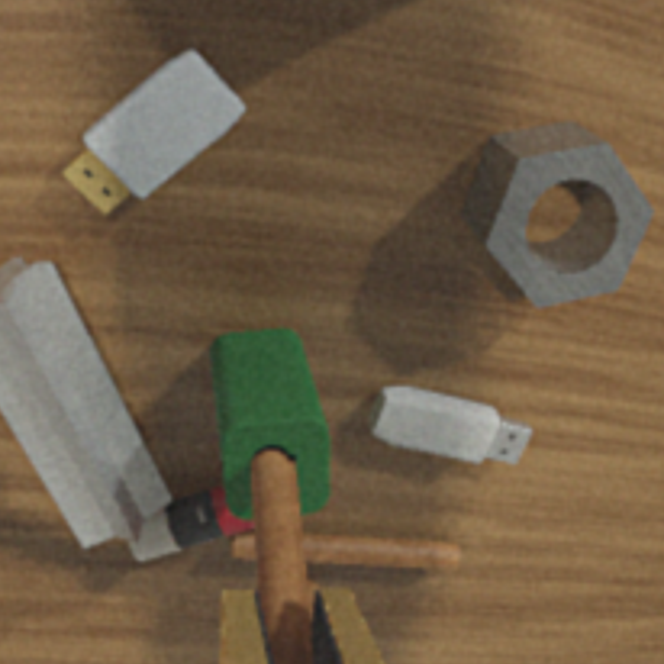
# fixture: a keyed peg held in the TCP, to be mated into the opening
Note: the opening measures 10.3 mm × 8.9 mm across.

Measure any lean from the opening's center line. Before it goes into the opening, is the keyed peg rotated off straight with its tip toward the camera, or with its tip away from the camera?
It's rotated with its tip toward the camera.
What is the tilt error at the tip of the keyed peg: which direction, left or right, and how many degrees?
Right, 4°
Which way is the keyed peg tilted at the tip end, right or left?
Right
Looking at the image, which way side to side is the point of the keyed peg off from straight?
Right
